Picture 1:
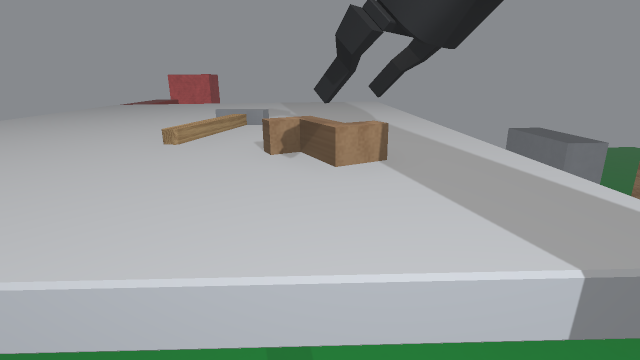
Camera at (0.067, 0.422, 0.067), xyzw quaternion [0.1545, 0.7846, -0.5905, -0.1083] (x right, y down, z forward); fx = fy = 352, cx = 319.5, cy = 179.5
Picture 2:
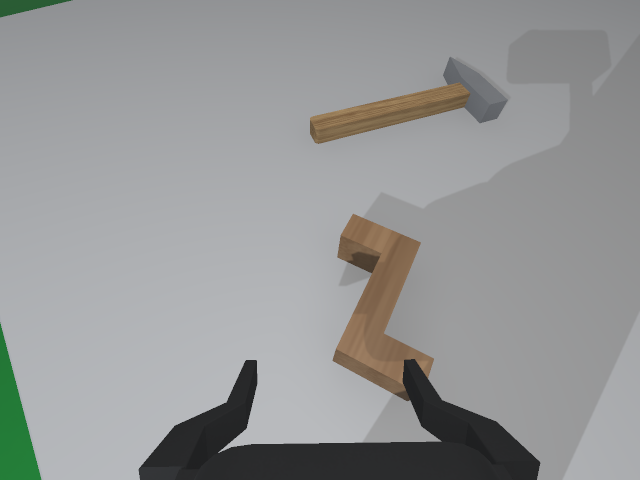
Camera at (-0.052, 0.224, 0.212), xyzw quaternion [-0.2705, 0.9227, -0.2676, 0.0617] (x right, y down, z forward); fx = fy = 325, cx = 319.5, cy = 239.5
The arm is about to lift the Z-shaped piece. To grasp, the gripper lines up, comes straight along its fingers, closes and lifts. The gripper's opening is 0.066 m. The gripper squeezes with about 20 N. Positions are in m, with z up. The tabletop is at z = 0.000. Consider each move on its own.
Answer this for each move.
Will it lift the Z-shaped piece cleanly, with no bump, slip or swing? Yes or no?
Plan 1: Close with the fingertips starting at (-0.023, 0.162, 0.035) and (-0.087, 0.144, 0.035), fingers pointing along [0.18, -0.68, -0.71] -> No
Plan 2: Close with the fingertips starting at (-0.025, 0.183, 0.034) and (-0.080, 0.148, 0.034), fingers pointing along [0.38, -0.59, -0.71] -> No
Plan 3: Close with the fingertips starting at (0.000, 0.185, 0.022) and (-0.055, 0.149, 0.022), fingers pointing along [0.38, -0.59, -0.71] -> No
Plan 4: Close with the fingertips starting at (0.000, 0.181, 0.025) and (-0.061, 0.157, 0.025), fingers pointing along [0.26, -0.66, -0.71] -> No
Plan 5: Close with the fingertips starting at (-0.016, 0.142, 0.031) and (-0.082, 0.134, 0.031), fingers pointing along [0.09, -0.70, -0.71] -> Yes
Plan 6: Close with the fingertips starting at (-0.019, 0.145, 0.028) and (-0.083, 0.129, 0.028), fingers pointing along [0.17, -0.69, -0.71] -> Yes
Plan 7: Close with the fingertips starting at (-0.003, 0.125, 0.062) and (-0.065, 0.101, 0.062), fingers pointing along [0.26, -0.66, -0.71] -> No
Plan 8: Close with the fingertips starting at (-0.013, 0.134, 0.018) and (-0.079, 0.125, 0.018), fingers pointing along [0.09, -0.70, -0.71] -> Yes
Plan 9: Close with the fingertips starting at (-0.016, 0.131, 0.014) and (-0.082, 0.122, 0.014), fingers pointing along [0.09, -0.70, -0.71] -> Yes
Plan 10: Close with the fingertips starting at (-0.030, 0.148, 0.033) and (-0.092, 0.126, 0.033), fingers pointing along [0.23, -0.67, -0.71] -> Yes
